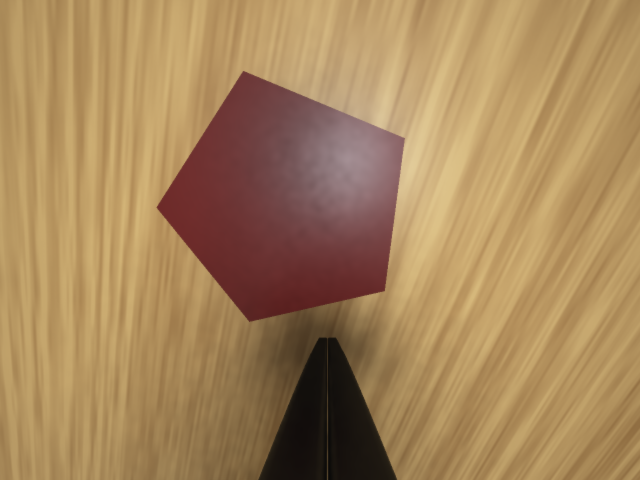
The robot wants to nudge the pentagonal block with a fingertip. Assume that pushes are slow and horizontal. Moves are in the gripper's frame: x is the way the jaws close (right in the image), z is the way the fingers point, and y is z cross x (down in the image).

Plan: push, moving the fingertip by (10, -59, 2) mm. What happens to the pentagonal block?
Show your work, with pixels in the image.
The push goes from (327, 348) to (352, 228).
In the image, it goes mostly up.
The center of mass is at (293, 206).
The push's line passes right of the center of mass.
Pushing up, right of the center of mass, turns it counterclockwise.
Answer: It slides, and turns counterclockwise by about 25° (seen from above).

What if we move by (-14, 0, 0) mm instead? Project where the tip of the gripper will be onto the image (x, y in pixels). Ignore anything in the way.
(299, 347)

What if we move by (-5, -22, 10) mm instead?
(318, 296)

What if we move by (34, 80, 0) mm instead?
(387, 465)
